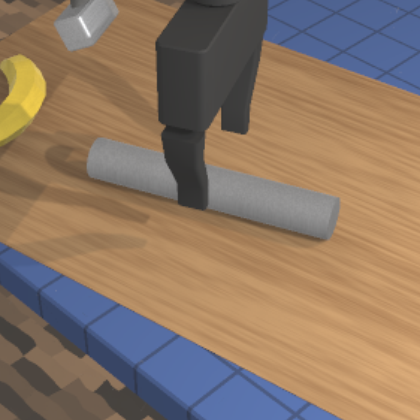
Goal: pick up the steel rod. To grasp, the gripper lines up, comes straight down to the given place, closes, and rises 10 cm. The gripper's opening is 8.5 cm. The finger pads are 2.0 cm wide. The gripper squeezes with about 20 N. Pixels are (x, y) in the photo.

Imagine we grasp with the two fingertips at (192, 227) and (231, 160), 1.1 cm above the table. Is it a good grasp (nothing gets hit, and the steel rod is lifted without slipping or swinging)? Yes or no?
Yes
